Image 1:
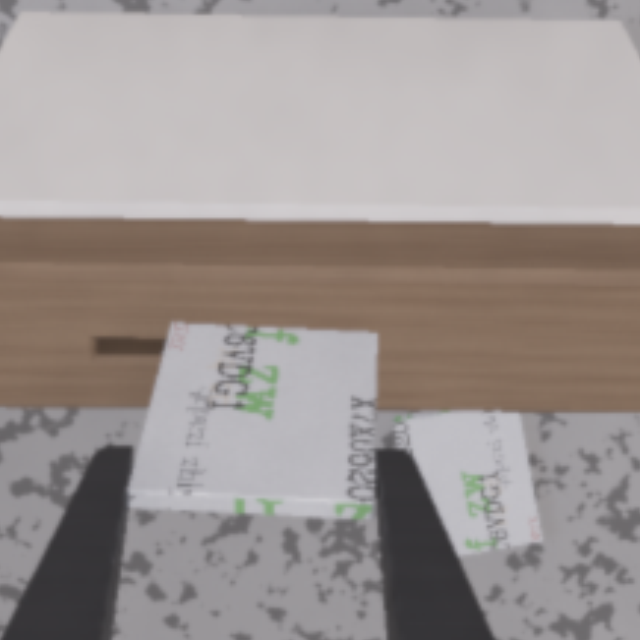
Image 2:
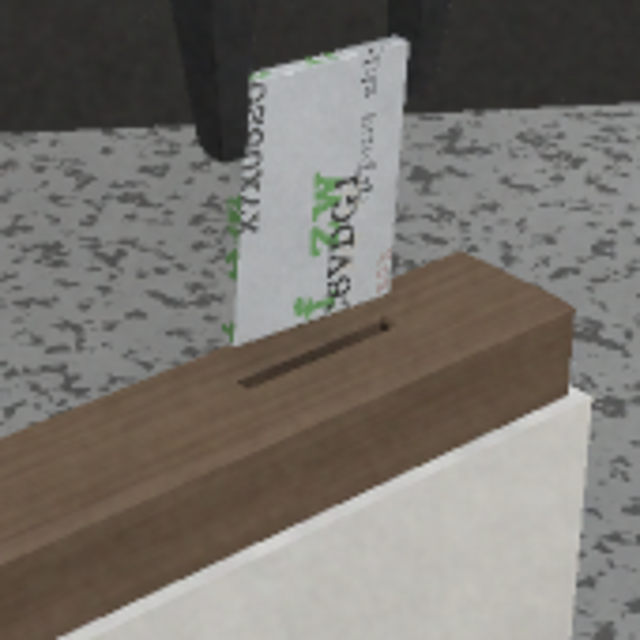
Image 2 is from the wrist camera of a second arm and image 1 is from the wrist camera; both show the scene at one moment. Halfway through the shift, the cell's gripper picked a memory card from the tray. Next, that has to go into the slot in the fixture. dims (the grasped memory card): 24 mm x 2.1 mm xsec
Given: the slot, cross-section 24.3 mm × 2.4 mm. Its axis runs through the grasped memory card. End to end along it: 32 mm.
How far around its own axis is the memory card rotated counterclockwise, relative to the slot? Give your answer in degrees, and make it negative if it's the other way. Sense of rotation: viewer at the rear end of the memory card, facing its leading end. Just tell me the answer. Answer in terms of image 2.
-1.0

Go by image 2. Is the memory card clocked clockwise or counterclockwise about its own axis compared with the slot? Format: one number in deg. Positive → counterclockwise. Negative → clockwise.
-1.0

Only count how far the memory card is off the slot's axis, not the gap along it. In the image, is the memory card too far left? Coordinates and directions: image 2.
Yes

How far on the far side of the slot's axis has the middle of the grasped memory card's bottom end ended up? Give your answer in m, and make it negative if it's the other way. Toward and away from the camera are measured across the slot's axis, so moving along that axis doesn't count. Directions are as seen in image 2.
-0.0141

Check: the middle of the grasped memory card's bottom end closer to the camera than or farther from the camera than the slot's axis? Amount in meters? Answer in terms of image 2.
0.0141 m closer

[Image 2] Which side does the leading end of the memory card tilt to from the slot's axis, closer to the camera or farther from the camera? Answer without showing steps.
Closer

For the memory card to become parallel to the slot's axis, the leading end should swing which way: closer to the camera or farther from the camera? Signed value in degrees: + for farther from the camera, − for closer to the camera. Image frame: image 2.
1.7
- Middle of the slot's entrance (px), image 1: (191, 349)
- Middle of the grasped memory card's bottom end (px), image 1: (274, 335)
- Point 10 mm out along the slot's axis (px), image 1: (185, 394)
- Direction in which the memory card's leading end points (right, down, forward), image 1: [0.02, -0.27, 0.96]
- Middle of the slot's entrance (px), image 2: (316, 350)
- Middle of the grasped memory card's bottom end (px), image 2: (306, 317)
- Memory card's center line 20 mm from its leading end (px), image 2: (317, 158)
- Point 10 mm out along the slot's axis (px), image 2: (318, 278)
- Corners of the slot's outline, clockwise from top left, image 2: (235, 378), (380, 317), (394, 324), (248, 386)
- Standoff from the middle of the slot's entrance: 0.0121 m
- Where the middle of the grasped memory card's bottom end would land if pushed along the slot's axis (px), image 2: (303, 408)
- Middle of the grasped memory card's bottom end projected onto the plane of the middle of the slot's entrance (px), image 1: (277, 284)

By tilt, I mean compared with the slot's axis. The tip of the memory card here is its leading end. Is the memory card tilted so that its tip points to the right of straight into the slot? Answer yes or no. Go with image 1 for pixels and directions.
yes
